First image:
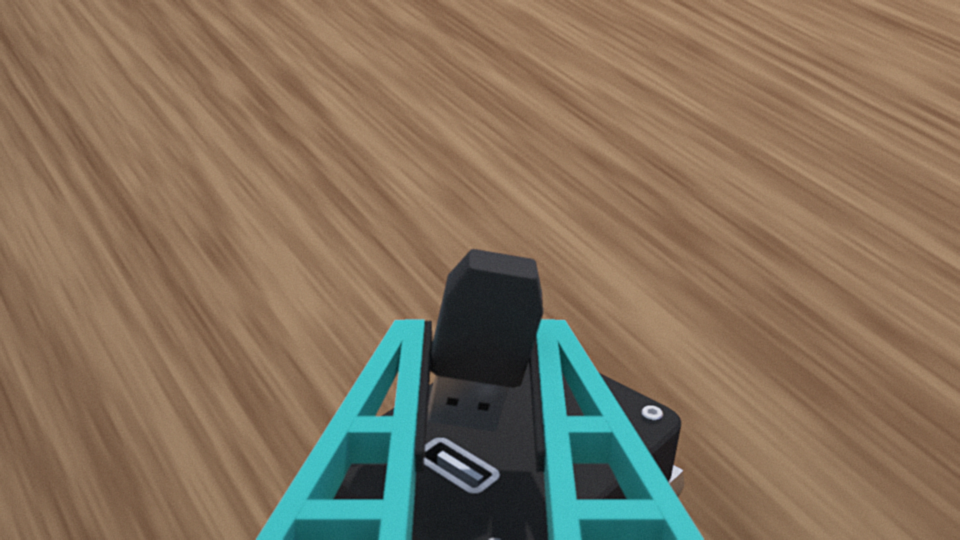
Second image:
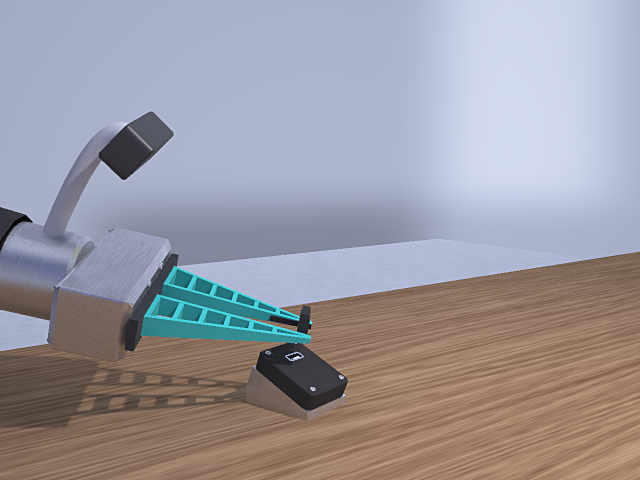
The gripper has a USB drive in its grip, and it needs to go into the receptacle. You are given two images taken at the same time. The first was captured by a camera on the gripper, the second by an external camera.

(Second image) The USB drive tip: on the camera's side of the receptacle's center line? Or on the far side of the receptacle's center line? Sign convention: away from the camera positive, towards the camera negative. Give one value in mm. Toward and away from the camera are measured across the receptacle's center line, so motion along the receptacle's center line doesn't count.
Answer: -0.5

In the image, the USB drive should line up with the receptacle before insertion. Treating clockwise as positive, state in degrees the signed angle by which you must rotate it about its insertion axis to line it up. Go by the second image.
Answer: +41°

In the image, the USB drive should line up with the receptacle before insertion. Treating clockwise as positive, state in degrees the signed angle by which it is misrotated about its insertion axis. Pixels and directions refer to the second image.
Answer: -41°

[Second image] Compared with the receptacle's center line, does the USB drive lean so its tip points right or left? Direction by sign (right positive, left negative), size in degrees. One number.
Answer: 5

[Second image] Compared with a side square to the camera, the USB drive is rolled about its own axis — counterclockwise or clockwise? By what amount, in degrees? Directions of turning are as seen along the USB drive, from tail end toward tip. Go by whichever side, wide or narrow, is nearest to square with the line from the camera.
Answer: Unclear from this view: somewhere between 22 degrees clockwise and 6 degrees counterclockwise. I'd look again from closer, or from another side.

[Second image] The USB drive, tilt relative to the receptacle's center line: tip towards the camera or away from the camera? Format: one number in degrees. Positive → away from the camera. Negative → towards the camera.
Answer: 9
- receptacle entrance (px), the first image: (456,464)
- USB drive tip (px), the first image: (462,418)
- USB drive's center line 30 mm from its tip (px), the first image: (498,282)
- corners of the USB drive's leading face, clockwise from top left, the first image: (428,403), (496,414), (496,432), (426,422)
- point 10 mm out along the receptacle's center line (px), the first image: (458,420)
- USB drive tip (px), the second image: (299,346)
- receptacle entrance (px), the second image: (294,356)
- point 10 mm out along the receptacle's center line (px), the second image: (298,345)
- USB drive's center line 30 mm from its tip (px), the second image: (305,314)
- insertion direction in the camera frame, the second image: [-0.29, 0.89, 0.36]
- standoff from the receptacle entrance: 9.9 mm
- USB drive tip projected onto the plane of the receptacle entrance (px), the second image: (295,357)
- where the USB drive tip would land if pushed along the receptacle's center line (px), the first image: (459,462)
